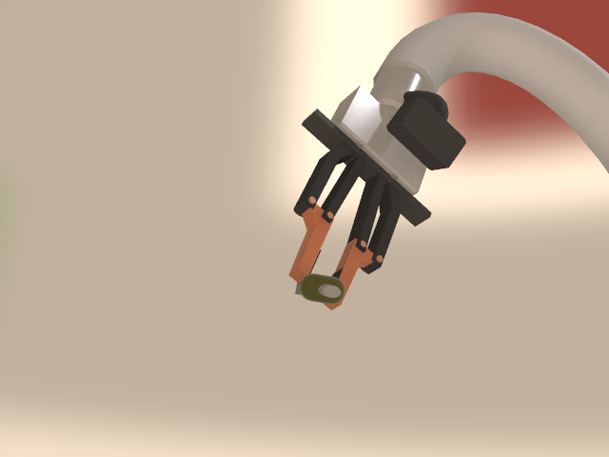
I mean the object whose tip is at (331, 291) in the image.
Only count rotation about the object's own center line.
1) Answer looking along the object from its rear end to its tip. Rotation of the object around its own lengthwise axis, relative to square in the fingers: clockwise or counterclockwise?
clockwise
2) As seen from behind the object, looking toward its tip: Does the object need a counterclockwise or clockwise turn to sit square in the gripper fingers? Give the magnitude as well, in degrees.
counterclockwise, 29°
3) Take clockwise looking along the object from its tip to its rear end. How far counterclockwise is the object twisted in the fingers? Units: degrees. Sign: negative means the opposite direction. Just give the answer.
+29
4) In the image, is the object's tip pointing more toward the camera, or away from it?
toward
